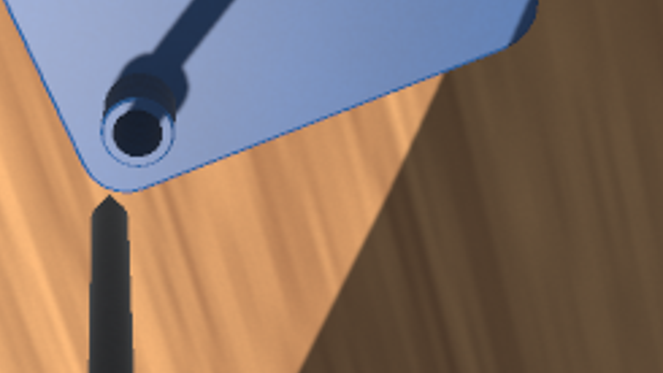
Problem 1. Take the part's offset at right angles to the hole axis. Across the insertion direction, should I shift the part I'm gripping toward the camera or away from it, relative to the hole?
I should shift it toward the camera.
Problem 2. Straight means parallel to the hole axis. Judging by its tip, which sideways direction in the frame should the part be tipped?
Right
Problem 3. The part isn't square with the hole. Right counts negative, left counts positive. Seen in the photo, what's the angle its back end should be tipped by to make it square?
3°
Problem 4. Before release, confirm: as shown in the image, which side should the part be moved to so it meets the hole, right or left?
Right
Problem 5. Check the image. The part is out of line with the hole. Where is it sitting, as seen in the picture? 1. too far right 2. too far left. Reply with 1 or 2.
2
